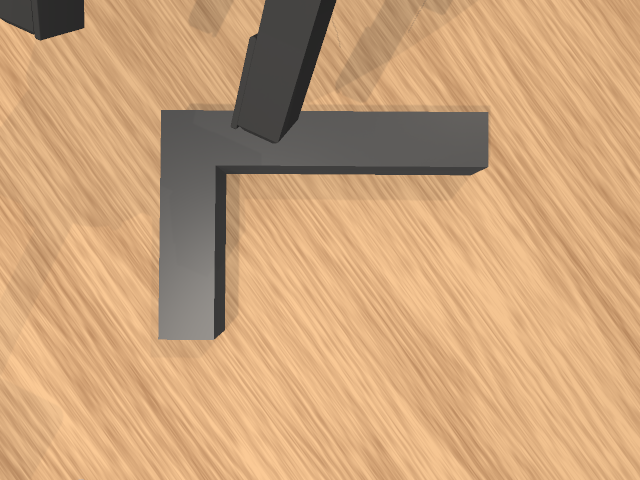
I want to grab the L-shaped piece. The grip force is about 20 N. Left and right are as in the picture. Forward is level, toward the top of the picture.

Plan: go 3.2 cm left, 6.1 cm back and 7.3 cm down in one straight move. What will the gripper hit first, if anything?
The L-shaped piece
